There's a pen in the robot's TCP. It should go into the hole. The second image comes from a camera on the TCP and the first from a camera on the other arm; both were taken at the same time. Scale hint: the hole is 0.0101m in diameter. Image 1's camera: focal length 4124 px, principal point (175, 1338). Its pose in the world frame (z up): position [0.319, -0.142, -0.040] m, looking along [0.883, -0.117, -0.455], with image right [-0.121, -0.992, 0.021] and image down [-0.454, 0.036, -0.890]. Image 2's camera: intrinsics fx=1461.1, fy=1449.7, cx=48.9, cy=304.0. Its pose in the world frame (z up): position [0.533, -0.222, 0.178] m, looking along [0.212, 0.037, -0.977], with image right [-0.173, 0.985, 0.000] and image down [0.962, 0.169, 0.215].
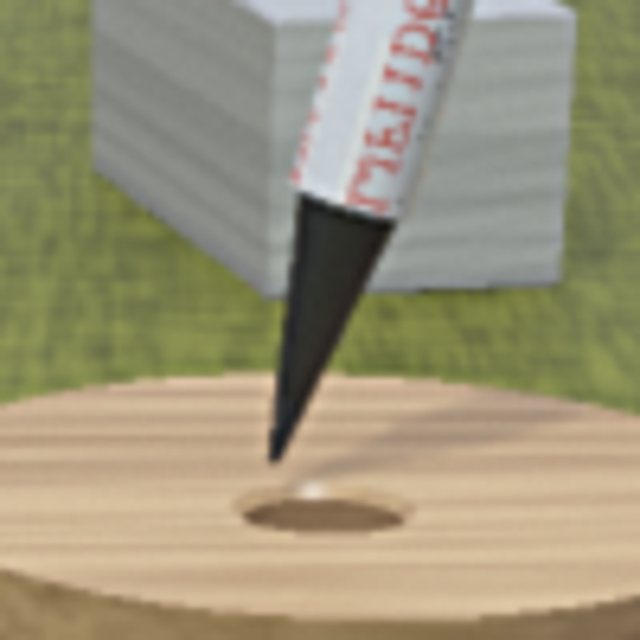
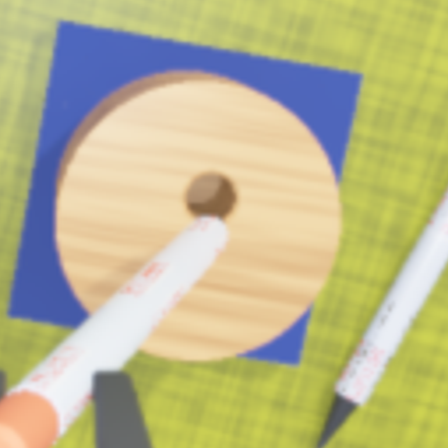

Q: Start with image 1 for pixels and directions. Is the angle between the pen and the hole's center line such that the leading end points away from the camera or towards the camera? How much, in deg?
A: 6.5° towards
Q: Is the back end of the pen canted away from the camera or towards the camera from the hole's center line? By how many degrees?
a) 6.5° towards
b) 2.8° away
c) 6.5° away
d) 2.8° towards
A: c
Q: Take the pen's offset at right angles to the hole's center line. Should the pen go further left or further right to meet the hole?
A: right
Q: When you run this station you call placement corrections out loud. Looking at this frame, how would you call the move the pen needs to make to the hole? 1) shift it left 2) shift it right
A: 2
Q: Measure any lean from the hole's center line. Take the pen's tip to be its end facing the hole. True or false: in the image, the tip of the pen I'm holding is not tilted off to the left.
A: False
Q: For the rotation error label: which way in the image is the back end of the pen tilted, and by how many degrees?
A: Right, 14.7°
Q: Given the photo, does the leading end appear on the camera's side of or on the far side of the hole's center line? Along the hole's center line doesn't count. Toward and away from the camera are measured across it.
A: far side
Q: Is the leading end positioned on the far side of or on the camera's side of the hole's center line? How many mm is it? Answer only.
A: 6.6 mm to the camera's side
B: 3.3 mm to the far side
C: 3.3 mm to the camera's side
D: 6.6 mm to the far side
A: B
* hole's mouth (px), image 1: (323, 508)
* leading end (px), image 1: (272, 463)
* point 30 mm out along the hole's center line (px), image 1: (342, 10)
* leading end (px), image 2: (222, 221)
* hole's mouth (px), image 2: (211, 199)
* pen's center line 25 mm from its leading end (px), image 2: (199, 244)
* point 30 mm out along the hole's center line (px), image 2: (229, 223)
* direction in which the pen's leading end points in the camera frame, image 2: [0.28, -0.23, 0.93]
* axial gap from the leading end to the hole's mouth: 1.9 mm
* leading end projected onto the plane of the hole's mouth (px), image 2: (220, 219)
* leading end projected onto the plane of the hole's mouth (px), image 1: (271, 493)
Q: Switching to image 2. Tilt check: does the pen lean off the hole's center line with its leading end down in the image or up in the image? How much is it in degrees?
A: 1.2° up
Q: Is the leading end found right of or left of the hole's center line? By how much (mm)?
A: 2.1 mm right
